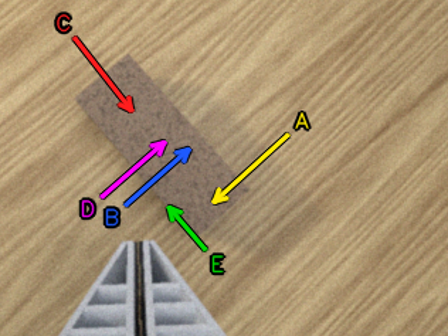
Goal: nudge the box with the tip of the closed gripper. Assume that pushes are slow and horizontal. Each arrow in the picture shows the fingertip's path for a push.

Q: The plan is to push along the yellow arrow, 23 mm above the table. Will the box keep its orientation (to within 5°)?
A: No
